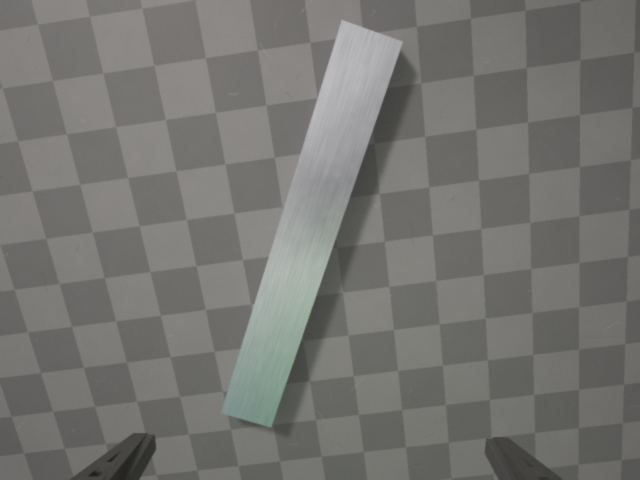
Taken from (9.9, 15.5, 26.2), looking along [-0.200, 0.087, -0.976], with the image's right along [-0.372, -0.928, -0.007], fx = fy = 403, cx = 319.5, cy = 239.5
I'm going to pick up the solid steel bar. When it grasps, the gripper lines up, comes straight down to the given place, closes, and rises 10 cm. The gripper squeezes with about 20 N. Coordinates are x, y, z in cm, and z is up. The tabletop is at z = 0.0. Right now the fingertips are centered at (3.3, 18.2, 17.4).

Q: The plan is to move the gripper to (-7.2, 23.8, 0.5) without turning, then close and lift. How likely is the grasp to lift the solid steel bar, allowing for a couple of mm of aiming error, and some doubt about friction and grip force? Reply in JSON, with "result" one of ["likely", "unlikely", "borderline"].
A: {"result": "unlikely"}
